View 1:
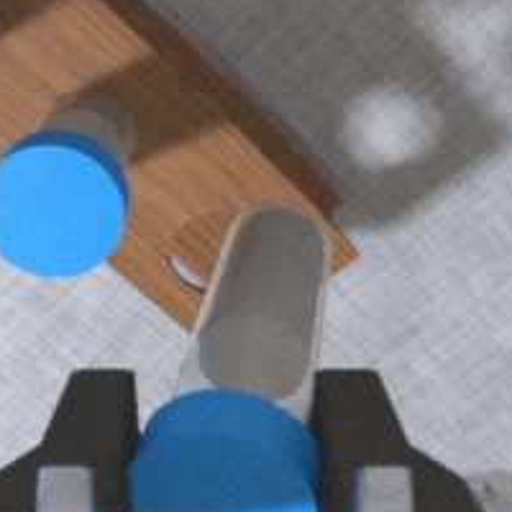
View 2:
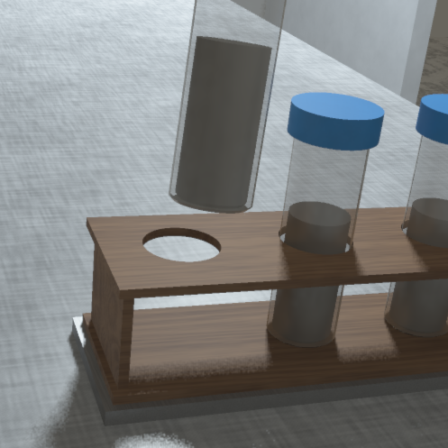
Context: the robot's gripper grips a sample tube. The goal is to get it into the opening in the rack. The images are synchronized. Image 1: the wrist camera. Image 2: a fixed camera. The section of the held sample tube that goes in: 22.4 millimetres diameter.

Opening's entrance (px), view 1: (216, 254)
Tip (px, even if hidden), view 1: (279, 245)
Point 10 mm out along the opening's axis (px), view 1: (216, 274)
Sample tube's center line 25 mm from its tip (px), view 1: (265, 308)
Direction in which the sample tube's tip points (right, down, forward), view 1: [0.17, -0.68, 0.71]
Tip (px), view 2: (210, 203)
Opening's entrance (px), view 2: (181, 244)
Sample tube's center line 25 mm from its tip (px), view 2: (224, 108)
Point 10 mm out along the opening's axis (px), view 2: (184, 212)
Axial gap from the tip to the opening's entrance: 21.0 mm
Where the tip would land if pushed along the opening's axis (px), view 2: (202, 273)
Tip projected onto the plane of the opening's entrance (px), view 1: (274, 205)
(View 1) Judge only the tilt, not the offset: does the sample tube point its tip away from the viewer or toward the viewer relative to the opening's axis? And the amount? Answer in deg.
Toward, 1 degree
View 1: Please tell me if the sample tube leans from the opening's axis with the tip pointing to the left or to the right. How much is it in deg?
Right, 10 degrees
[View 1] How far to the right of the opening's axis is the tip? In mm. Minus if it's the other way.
+14.4
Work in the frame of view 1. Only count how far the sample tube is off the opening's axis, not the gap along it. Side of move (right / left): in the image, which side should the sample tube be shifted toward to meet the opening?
Left
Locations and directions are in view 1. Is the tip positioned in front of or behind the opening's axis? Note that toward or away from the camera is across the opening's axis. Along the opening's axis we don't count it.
In front
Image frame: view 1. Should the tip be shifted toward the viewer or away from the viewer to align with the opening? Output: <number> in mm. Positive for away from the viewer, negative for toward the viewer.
+12.6
